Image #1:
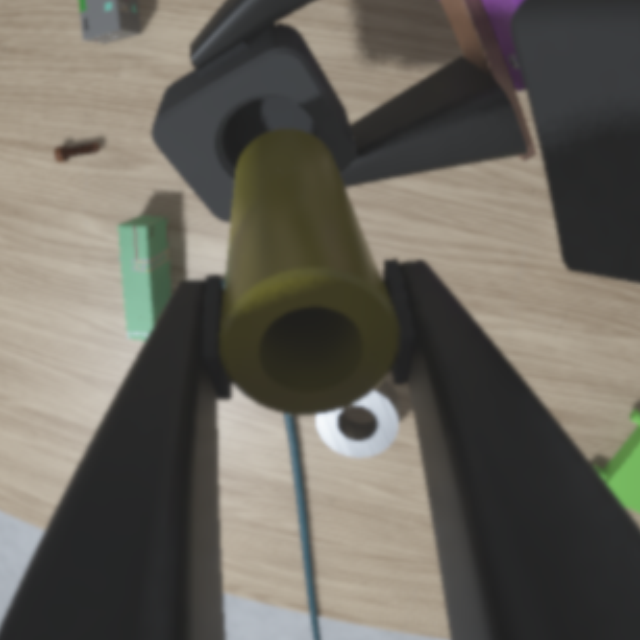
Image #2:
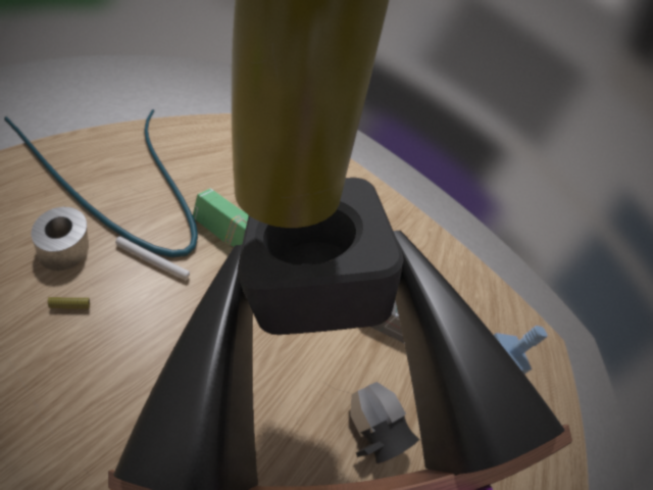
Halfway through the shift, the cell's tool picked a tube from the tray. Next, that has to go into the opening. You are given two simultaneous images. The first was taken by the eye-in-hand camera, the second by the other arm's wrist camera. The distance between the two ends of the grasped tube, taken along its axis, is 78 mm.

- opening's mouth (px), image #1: x=269, y=144

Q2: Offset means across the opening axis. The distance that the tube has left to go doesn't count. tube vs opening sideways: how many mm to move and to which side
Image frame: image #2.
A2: 4 mm, right

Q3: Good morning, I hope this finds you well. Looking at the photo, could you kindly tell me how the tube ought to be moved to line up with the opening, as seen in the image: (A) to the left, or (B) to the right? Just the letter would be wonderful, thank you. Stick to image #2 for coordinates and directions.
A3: B
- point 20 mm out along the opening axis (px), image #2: x=301, y=163
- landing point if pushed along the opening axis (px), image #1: x=284, y=151
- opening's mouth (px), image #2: x=308, y=226

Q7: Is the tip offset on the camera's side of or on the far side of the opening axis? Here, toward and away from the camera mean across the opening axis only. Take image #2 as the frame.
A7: camera's side

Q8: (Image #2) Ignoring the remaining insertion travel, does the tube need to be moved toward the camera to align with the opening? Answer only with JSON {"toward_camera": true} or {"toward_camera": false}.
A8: {"toward_camera": false}
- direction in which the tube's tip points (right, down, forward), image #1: [-0.12, -0.49, 0.86]

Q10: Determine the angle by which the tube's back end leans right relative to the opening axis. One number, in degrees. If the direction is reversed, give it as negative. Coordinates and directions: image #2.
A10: 11
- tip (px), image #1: x=286, y=177
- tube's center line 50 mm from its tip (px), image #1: x=298, y=264
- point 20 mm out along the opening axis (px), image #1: x=271, y=182
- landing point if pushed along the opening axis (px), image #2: x=294, y=232

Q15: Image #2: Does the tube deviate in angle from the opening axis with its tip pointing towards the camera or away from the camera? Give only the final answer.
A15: away

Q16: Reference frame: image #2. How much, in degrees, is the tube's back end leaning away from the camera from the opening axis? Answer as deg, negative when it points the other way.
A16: -8
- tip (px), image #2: x=287, y=189

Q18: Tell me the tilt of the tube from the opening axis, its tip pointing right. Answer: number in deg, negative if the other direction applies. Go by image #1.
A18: -1
